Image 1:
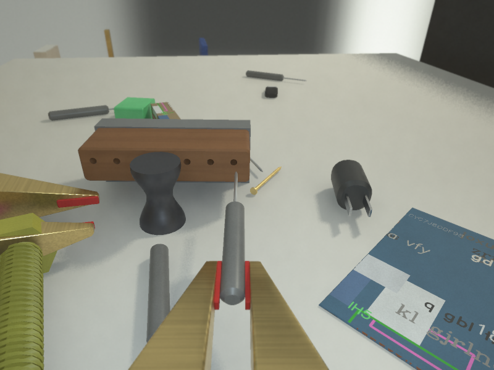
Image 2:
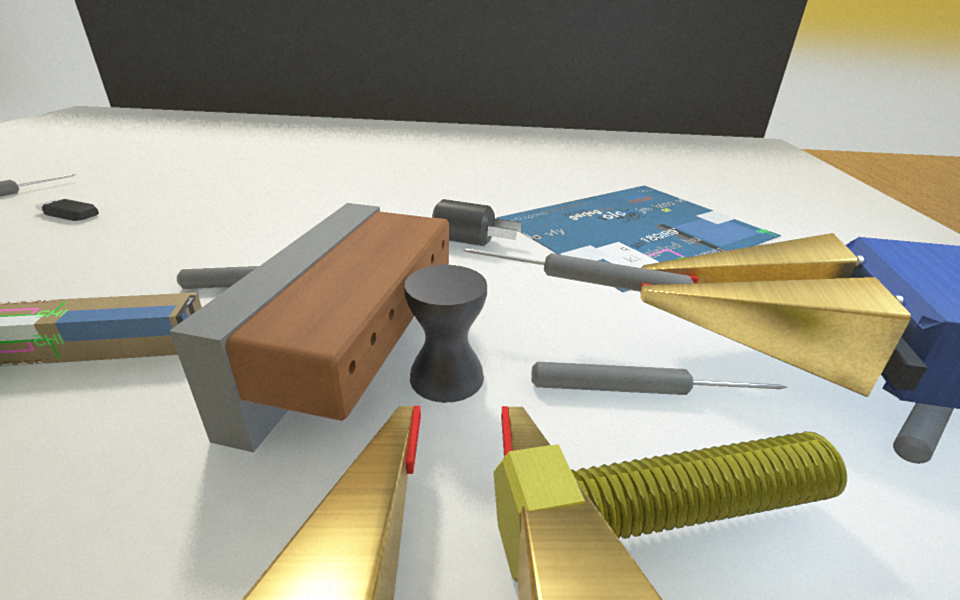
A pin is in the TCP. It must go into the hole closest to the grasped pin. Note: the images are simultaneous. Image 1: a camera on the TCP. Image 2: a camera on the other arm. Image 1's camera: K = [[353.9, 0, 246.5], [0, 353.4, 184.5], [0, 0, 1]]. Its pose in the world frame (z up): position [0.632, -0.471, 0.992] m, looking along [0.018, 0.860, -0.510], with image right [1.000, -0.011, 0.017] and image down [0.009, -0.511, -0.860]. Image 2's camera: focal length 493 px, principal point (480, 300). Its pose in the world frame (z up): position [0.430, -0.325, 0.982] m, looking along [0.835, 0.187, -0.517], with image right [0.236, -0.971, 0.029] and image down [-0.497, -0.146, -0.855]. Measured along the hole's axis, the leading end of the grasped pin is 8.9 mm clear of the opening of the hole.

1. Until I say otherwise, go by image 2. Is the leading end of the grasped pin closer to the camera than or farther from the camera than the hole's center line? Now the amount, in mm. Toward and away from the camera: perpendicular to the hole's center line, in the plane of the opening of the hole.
3 mm farther
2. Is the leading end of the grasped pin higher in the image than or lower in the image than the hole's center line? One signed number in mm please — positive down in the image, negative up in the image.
1
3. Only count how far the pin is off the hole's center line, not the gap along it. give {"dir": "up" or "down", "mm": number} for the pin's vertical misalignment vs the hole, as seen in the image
{"dir": "down", "mm": 1}
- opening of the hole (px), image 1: (233, 162)
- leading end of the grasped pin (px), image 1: (236, 171)
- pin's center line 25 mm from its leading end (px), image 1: (235, 193)
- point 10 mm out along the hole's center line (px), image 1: (233, 169)
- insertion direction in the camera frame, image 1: [-0.01, -0.51, 0.86]
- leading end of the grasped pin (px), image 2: (462, 249)
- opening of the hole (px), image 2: (443, 244)
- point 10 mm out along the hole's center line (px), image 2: (464, 247)
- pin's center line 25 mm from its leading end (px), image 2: (515, 258)
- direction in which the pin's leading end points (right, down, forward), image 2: [-0.97, -0.18, 0.17]
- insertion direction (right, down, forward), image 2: [-0.97, -0.15, 0.19]
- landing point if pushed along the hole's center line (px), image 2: (444, 247)
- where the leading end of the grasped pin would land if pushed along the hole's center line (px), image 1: (236, 165)
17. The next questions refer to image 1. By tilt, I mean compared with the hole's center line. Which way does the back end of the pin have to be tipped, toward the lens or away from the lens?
Toward the lens
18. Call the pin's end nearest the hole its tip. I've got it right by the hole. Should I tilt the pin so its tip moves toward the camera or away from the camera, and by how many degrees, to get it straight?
Tip away from the camera, 2°
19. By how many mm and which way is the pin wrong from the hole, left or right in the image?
2 mm right
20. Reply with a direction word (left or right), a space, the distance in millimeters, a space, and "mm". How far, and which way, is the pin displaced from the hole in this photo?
right 2 mm
